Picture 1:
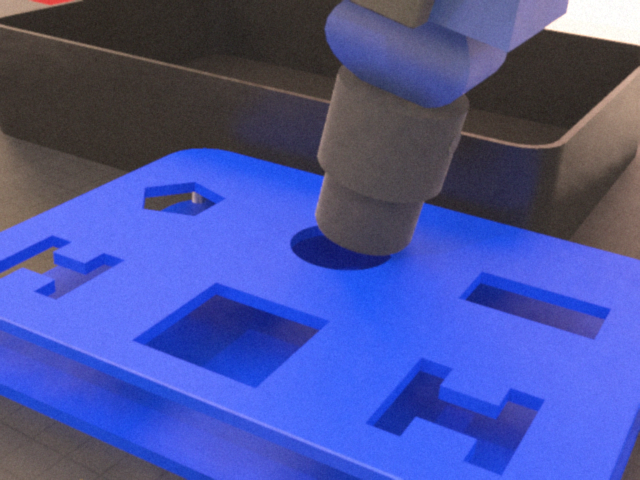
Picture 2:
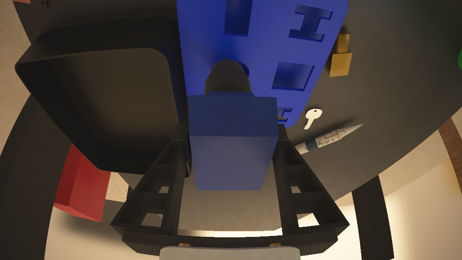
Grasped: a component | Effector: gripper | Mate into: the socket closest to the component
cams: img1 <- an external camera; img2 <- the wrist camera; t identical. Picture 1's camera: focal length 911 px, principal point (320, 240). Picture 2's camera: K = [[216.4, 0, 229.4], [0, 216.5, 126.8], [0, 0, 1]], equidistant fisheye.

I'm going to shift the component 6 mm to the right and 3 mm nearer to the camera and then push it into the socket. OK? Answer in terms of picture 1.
Not yet. That move goes the wrong way. Tilt the component's tail end 10° to the left and 6° further from the camera, pivoting on its tip. Shift the component 6 mm to the left and 3 mm nearer to the camera. Then slide it straight in.
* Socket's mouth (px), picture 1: (341, 246)
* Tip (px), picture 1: (362, 227)
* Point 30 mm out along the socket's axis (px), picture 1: (349, 149)
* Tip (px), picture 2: (227, 73)
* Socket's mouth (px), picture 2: (232, 73)
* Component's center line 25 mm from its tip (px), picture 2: (227, 90)
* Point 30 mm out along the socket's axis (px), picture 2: (232, 98)
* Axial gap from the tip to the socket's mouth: 5 mm
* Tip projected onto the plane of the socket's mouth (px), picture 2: (227, 70)
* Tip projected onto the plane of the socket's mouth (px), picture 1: (361, 243)

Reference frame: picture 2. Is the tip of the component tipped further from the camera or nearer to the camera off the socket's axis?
Further
